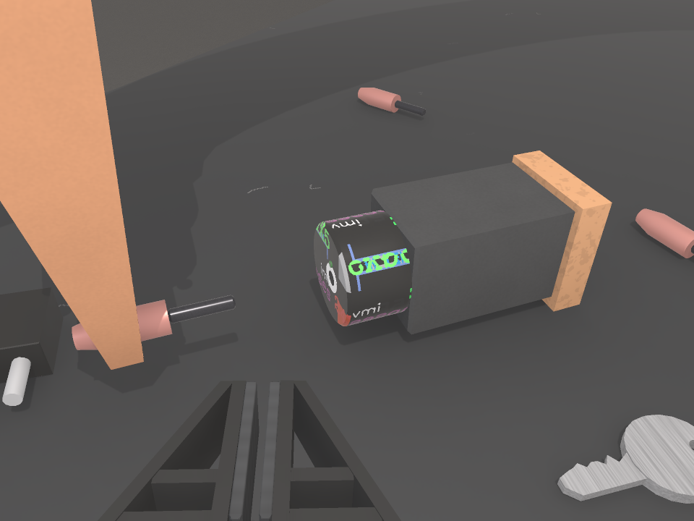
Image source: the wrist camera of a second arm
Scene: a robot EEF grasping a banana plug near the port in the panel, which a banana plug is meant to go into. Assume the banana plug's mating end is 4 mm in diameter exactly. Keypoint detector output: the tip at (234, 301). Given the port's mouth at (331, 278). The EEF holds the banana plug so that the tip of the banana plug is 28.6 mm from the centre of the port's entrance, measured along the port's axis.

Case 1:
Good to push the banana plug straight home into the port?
Yes. It's lined up and straight, so guide it straight in.
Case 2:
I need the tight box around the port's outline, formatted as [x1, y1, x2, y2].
[328, 270, 334, 285]
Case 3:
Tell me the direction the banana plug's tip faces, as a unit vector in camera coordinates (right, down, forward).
[0.93, -0.21, 0.29]
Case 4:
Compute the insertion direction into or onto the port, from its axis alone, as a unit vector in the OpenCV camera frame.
[0.93, -0.21, 0.29]
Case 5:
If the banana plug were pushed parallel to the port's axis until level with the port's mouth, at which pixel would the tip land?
(331, 279)
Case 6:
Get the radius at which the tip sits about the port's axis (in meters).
0.0003 m
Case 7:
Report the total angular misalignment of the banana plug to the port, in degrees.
0°
